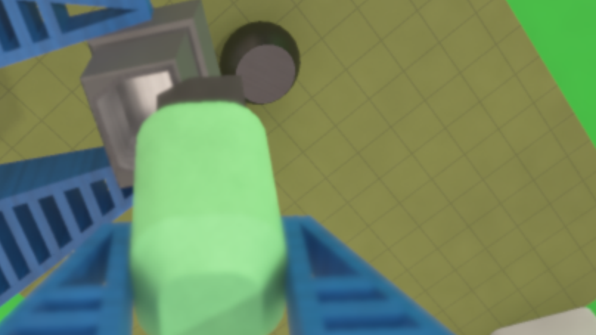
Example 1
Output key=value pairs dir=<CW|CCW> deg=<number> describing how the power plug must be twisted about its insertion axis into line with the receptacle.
dir=CCW deg=13
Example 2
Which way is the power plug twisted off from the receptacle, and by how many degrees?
Clockwise, 13°
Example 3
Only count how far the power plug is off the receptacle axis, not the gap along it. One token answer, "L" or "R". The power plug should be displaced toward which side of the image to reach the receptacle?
L
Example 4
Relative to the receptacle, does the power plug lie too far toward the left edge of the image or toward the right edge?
It lies too far toward the right edge.
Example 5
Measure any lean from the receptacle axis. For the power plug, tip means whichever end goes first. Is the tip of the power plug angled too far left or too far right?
Too far left
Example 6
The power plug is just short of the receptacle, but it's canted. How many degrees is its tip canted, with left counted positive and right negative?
+9°
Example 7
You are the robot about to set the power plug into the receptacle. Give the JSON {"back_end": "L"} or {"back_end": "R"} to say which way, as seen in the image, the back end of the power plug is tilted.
{"back_end": "R"}
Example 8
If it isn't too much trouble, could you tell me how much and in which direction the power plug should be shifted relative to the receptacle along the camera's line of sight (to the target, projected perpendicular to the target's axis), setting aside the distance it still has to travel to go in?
7.6 mm away from the camera
